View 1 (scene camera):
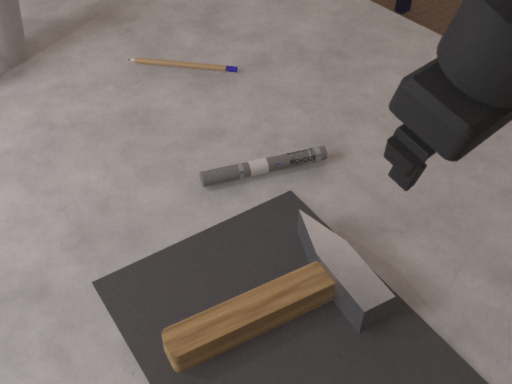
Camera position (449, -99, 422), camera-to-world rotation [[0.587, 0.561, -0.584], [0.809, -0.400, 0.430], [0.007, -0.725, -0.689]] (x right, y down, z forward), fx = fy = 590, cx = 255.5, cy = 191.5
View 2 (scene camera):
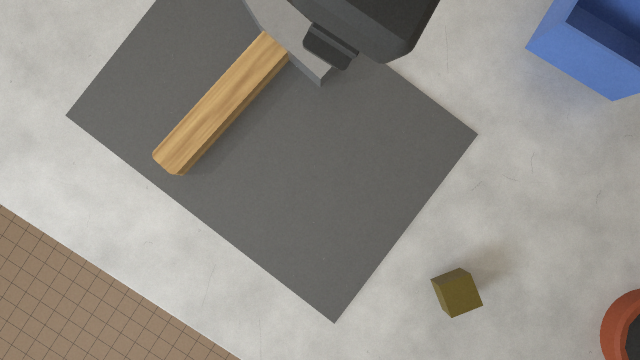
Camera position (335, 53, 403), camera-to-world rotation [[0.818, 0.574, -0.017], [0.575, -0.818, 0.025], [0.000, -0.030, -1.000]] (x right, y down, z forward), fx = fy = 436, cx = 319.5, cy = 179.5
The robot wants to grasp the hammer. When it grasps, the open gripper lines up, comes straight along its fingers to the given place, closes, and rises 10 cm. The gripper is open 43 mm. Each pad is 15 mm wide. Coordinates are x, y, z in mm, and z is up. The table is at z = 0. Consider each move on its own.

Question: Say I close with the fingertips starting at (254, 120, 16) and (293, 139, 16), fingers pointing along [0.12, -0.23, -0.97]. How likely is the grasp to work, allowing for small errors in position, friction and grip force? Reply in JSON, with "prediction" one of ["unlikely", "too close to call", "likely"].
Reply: {"prediction": "unlikely"}

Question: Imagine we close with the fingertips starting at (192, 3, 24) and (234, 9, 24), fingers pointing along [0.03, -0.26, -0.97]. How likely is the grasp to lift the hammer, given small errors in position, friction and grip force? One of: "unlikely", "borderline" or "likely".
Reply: unlikely
